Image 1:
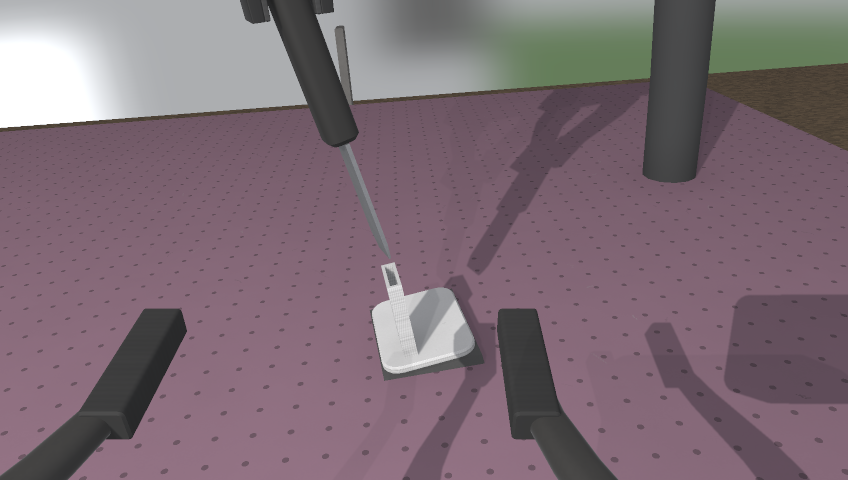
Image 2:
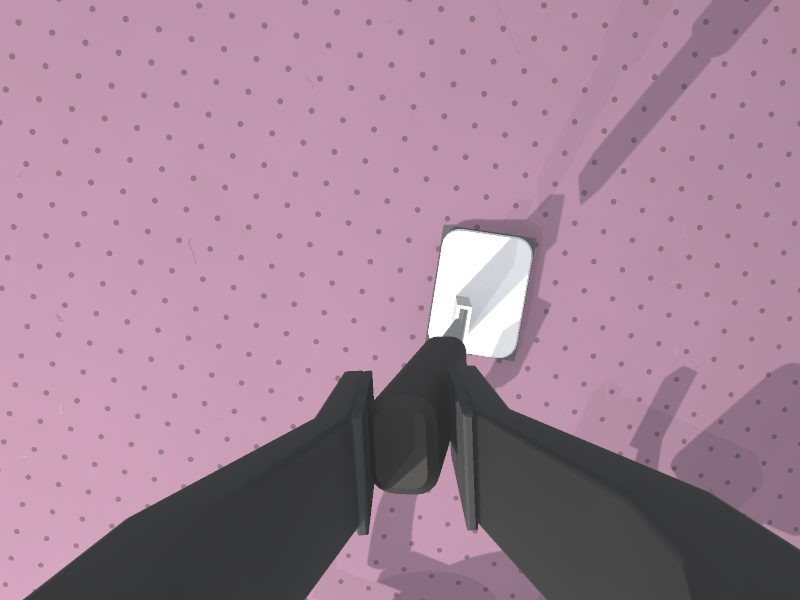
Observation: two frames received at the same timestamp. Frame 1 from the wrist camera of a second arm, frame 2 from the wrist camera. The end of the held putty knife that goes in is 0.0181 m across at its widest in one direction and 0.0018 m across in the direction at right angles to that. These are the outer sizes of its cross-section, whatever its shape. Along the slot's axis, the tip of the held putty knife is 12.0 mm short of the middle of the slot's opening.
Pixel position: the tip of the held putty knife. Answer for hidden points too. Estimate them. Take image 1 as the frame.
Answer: [385, 252]

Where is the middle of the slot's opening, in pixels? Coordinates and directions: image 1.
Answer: [390, 274]

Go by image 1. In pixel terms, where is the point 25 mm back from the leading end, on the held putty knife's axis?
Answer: [366, 204]

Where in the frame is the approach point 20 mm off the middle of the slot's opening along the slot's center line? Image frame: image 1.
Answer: [381, 236]

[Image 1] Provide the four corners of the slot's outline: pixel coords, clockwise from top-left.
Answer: [384, 266], [391, 264], [397, 284], [390, 286]

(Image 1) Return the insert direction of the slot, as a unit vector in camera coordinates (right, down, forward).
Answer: [0.18, 0.87, 0.46]

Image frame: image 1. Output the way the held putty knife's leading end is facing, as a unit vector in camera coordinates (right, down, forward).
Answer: [0.29, 0.84, 0.46]

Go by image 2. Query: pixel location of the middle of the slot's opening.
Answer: [460, 331]

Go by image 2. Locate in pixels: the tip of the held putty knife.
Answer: [460, 337]

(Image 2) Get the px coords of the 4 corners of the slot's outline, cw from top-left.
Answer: [460, 308], [468, 309], [461, 353], [452, 352]

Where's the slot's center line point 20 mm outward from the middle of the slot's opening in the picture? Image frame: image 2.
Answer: [461, 339]

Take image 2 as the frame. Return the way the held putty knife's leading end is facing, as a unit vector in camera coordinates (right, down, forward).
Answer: [0.20, -0.09, 0.98]

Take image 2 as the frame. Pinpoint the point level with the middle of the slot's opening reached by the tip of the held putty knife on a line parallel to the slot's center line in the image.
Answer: [460, 332]

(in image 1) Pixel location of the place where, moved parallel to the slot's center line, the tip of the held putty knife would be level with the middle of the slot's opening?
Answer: [390, 275]

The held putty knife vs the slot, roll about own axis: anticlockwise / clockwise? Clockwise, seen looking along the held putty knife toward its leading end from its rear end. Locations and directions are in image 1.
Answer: Anticlockwise

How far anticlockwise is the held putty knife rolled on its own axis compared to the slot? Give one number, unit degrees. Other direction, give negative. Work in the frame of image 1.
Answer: 11.4

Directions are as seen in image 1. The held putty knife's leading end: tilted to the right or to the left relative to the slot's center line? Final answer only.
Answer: Right

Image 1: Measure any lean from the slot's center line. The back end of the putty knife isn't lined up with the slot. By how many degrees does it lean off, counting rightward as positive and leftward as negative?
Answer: -6.5°

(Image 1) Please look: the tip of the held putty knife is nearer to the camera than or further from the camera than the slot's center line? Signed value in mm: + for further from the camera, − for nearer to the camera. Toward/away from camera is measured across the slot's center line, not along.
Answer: 0
